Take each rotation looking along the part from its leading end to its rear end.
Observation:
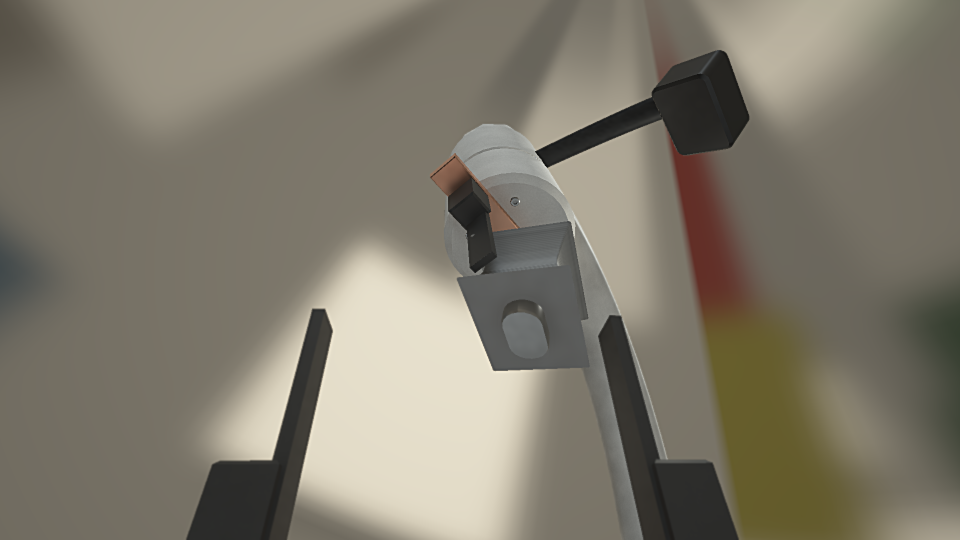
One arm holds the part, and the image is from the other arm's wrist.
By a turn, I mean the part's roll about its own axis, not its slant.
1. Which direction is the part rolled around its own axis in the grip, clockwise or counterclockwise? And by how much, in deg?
clockwise, 23 degrees
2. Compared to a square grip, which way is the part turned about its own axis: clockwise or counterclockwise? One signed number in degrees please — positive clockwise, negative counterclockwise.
23
